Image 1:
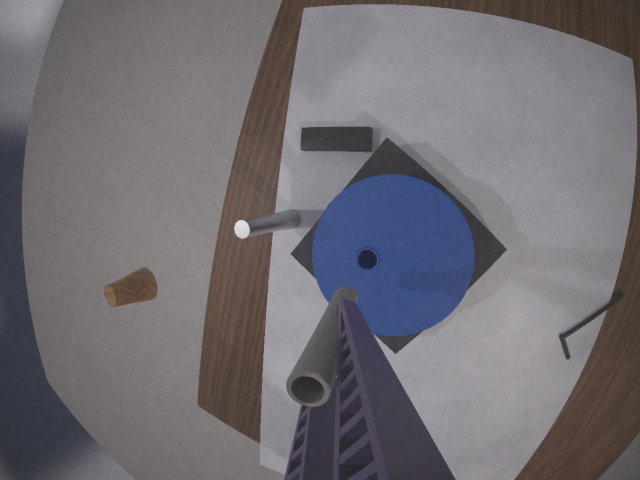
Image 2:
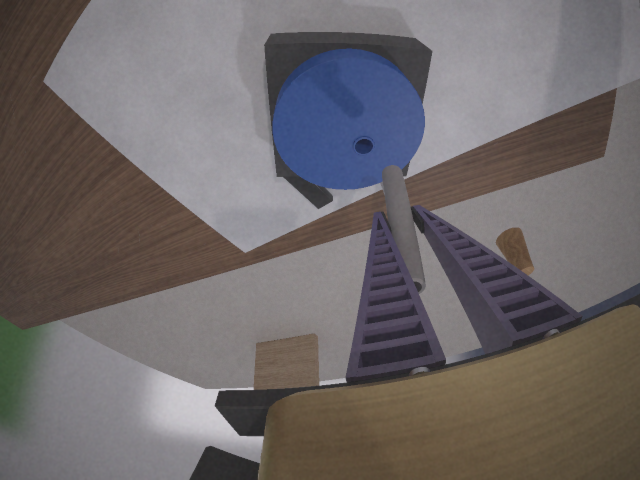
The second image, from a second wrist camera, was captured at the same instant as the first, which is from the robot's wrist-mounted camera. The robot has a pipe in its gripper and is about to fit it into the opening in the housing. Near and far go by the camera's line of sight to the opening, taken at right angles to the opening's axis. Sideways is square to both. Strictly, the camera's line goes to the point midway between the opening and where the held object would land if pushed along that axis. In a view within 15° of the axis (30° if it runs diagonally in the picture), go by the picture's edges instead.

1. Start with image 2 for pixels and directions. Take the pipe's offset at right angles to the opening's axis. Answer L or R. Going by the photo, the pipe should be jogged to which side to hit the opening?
L
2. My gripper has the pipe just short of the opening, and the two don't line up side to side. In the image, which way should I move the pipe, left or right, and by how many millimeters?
Left, 13.4 mm
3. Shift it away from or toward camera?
Away
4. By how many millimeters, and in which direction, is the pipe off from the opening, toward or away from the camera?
1.2 mm toward the camera
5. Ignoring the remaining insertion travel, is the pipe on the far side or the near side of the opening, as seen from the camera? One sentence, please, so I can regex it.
It is on the near side.
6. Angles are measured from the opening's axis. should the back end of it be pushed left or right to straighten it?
right
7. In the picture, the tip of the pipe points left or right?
right
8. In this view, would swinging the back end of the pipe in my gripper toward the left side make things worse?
Yes
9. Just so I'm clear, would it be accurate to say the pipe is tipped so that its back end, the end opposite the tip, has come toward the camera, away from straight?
Yes
